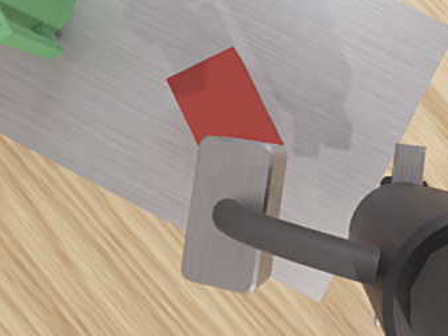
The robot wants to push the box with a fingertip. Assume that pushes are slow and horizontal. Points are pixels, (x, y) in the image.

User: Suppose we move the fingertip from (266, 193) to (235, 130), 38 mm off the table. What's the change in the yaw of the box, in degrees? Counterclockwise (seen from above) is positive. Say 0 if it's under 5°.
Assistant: 0
